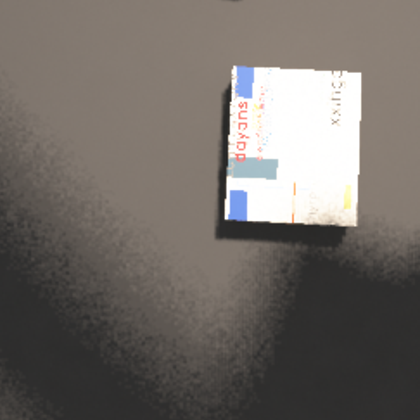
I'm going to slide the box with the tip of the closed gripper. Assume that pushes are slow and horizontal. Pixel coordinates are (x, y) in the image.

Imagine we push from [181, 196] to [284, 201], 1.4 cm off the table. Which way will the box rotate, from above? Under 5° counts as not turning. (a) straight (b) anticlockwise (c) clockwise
b
